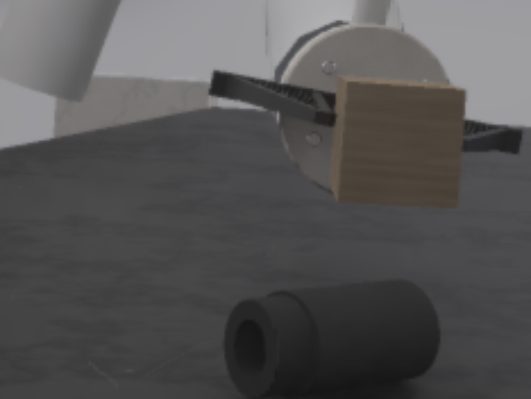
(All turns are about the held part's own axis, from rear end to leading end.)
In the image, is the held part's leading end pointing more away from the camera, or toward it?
Toward

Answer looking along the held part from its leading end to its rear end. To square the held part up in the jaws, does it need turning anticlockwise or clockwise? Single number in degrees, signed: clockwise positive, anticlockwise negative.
+7
